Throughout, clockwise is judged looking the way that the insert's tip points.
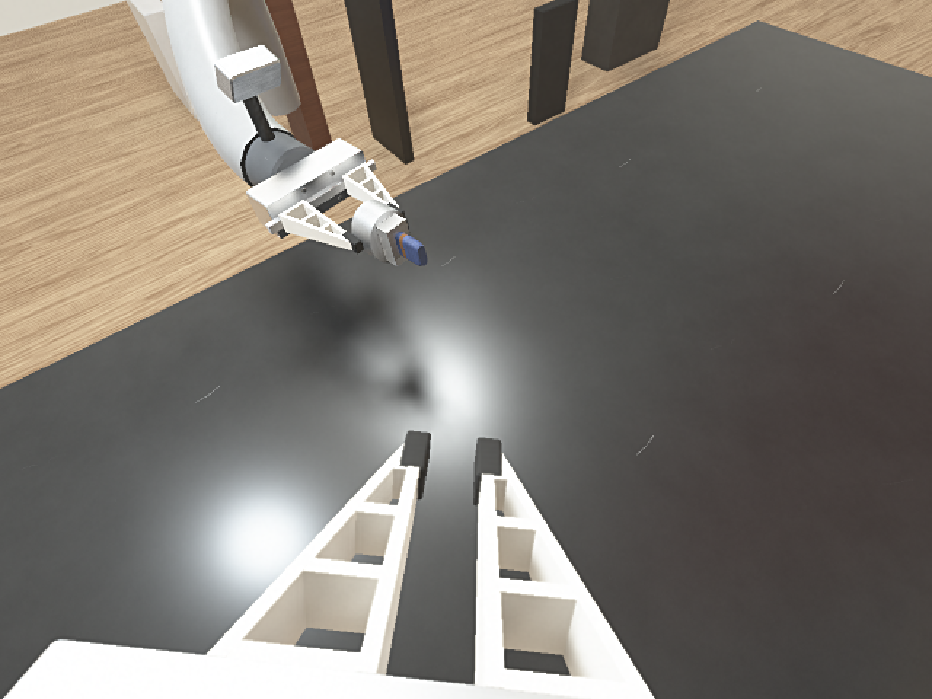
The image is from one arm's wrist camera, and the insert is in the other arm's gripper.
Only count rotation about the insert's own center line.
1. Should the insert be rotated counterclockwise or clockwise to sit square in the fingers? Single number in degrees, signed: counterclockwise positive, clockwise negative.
1.9
